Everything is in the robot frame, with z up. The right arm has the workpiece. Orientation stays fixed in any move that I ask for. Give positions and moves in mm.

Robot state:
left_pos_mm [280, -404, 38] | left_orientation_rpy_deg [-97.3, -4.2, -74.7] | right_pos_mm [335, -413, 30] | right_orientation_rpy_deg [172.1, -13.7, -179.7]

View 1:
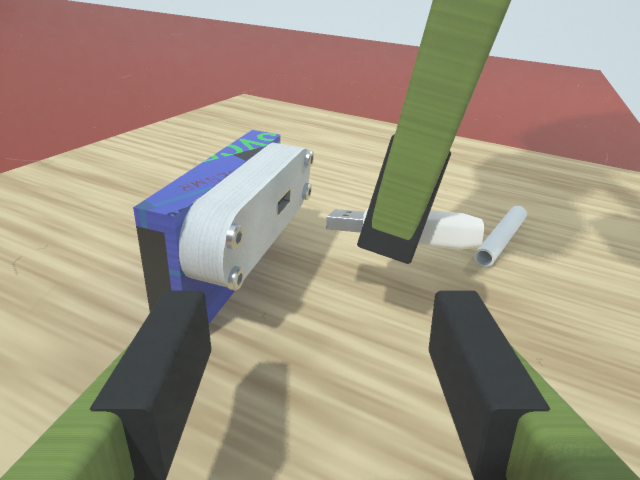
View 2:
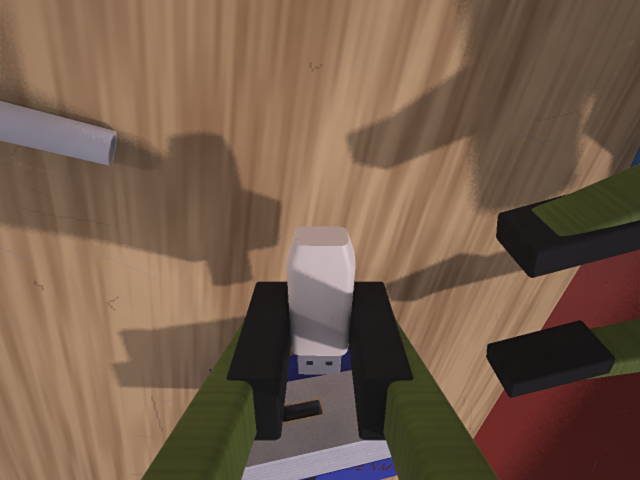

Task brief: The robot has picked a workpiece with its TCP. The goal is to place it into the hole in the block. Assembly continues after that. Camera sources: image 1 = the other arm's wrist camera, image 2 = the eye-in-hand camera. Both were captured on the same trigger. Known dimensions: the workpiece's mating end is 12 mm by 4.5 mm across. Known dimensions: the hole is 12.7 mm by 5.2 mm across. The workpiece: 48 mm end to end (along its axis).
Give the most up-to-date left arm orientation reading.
[-97.3, -4.2, -74.7]
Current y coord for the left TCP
-404 mm
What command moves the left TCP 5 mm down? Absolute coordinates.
[280, -404, 33]
